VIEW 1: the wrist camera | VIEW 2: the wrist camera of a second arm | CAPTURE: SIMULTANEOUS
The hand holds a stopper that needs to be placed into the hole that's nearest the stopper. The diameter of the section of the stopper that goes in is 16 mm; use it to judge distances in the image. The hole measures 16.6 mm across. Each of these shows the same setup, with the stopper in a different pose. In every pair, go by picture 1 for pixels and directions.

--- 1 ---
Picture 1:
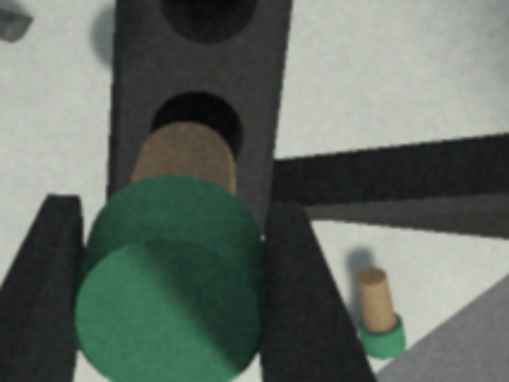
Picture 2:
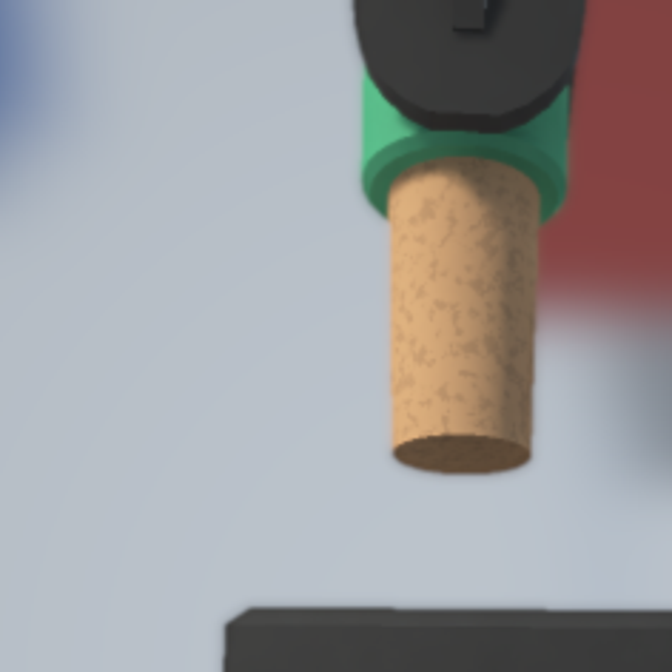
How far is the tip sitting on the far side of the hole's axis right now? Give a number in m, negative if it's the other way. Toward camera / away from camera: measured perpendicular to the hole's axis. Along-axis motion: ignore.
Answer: -0.0013

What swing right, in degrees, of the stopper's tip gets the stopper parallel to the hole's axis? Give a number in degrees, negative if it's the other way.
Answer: -2

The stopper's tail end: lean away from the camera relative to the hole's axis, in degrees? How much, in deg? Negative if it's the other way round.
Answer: 0

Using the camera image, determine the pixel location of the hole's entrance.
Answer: (196, 136)

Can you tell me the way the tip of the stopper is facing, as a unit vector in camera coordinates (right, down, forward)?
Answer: [0.06, -0.38, 0.92]

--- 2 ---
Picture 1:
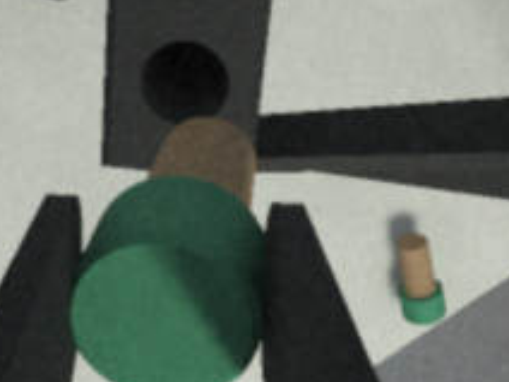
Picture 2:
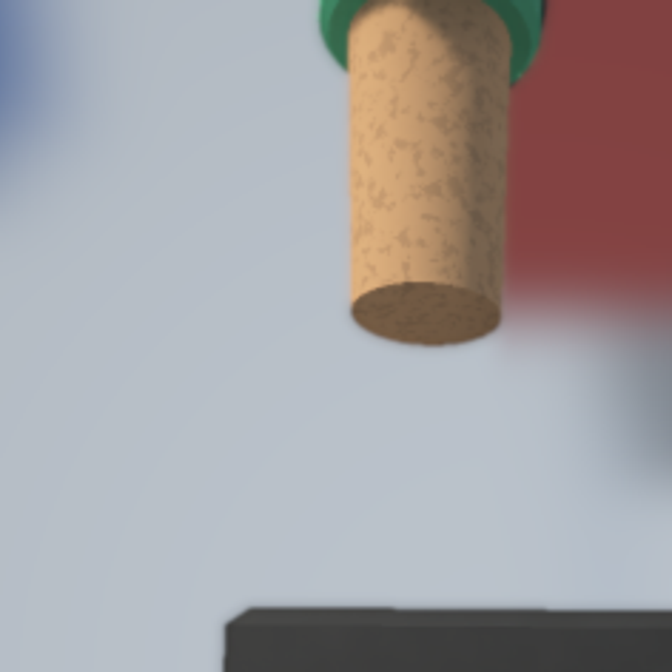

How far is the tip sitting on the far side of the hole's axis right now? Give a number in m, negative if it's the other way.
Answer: 0.0010

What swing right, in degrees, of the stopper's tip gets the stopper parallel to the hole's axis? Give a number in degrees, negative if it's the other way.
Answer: -2

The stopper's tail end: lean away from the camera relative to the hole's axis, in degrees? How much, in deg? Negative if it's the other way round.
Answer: 1

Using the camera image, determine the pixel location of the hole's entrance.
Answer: (184, 84)

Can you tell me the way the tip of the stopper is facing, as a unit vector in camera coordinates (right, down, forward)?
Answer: [0.15, -0.41, 0.90]

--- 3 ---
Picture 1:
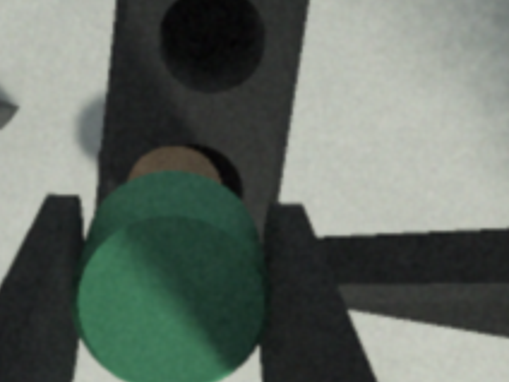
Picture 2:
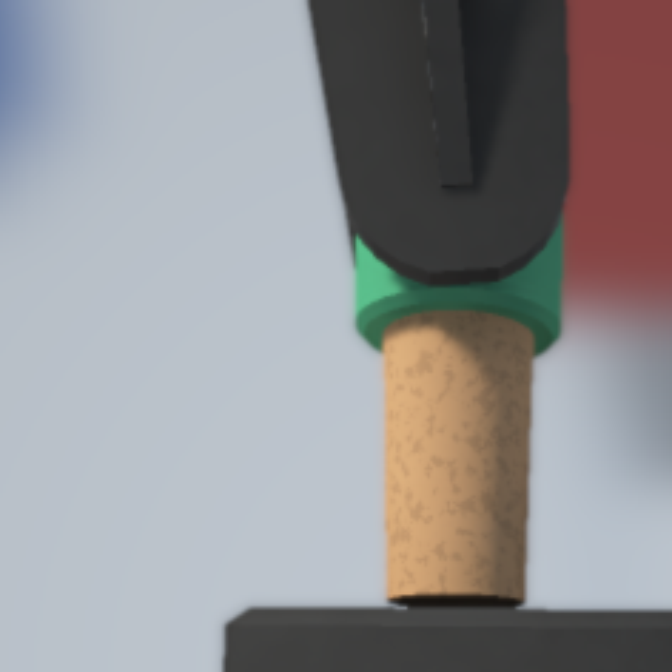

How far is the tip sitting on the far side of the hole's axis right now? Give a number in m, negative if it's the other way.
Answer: -0.0010

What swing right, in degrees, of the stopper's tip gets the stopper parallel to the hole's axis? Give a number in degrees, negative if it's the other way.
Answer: 0

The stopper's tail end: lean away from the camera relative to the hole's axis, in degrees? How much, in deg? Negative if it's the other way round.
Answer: 0

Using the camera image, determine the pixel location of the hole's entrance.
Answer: (191, 194)

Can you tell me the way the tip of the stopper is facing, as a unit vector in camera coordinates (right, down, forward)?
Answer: [0.01, -0.25, 0.97]

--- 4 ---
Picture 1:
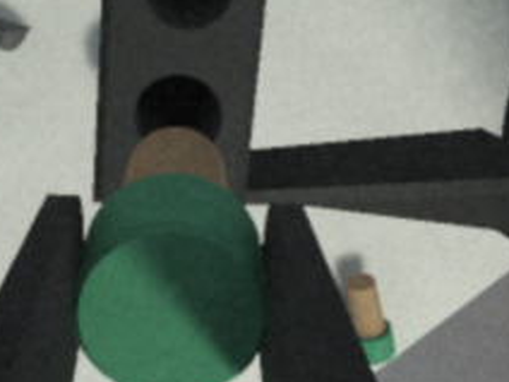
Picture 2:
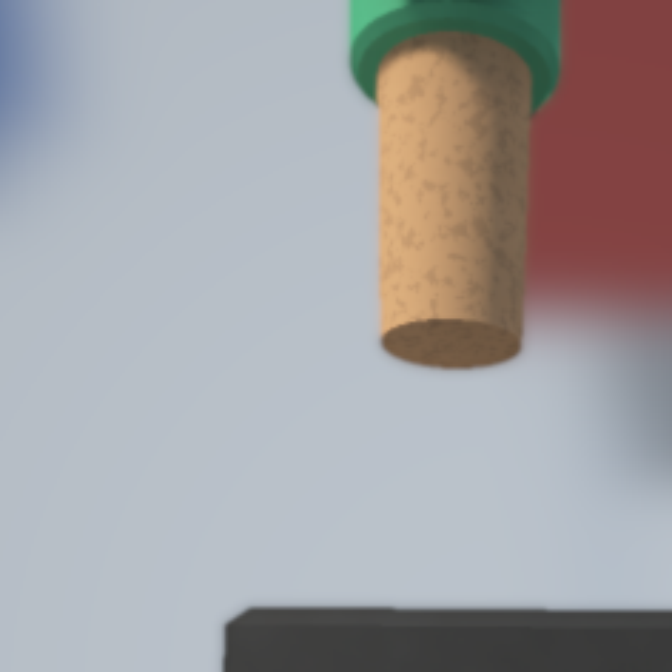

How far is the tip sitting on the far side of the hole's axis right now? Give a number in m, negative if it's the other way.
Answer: 0.0000

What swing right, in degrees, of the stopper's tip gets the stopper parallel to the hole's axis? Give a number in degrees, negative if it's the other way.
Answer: 0

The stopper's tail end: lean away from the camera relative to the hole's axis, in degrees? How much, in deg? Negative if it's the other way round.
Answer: 0

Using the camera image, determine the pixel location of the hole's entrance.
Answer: (177, 117)

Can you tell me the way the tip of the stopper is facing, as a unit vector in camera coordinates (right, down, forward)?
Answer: [0.02, -0.35, 0.94]

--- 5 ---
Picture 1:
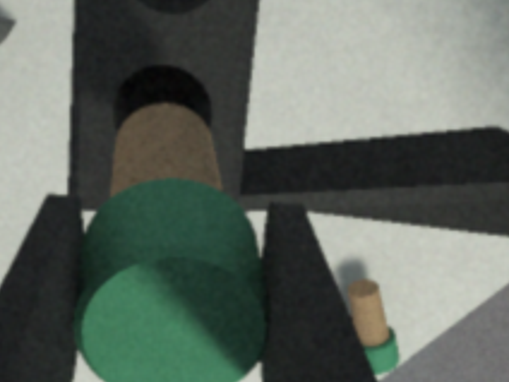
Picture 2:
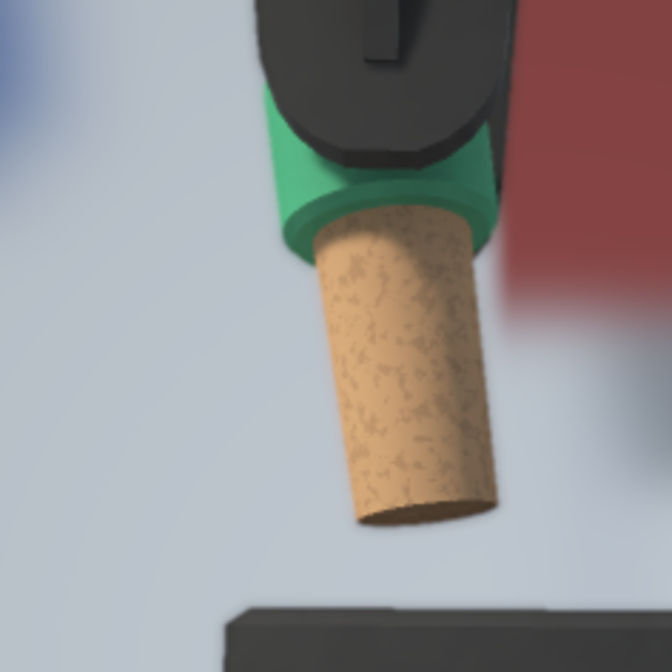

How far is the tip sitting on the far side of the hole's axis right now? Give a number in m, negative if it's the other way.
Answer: 0.0021

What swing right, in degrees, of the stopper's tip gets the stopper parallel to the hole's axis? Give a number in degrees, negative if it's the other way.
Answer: 4

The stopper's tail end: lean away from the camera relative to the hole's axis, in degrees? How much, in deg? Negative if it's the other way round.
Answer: 8

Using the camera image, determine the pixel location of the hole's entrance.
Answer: (162, 113)

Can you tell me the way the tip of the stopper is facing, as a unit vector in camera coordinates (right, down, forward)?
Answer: [-0.03, -0.48, 0.88]
